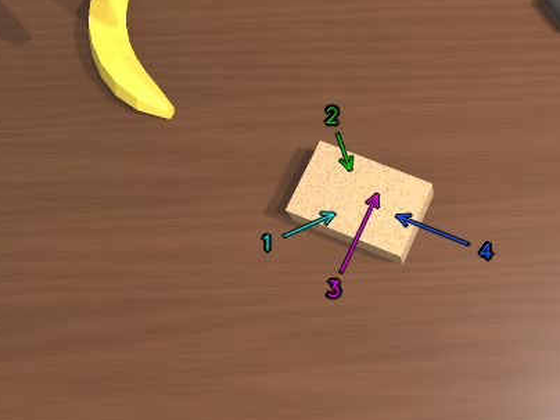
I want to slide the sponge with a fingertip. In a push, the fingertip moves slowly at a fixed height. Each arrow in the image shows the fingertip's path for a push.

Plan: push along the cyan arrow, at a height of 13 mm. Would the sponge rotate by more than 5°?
Yes
